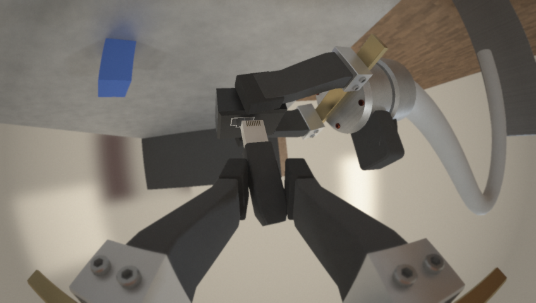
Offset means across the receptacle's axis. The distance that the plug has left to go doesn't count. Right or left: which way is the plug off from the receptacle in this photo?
It's off to the right.
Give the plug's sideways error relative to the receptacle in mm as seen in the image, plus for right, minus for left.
+4.7 mm
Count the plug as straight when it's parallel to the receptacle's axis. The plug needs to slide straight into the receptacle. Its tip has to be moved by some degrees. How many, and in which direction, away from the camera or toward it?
2 degrees, toward the camera.
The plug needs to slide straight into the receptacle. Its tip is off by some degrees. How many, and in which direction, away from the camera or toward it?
2 degrees, away from the camera.
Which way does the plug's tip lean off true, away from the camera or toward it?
Away
